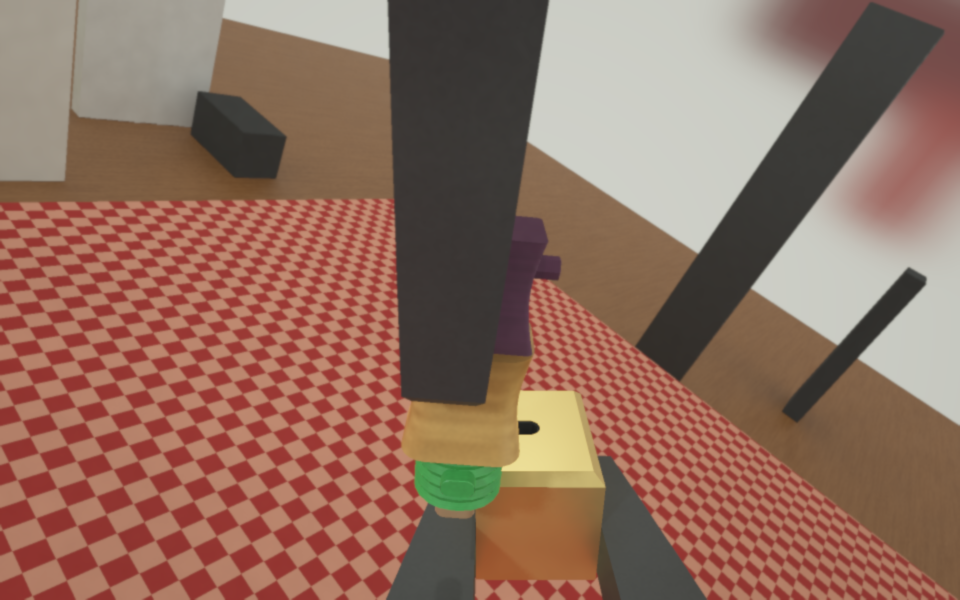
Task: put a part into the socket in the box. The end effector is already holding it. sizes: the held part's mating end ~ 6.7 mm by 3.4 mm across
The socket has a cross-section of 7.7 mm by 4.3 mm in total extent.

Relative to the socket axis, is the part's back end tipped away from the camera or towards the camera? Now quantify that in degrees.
1.6 degrees towards
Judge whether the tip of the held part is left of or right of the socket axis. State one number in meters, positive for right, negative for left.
-0.012
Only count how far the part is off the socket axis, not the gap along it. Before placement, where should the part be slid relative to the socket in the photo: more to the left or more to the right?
It should be slid more to the right.
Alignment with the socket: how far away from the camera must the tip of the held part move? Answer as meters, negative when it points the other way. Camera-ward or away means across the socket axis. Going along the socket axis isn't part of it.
0.024
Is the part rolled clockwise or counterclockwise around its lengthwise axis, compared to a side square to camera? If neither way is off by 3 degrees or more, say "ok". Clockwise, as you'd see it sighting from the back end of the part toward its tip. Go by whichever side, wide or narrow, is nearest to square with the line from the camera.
ok
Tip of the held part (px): x=454, y=510
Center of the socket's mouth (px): x=519, y=427
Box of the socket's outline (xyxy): [501, 421, 538, 433]
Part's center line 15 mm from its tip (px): x=461, y=439
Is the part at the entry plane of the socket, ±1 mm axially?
Yes
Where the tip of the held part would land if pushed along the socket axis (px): x=454, y=512
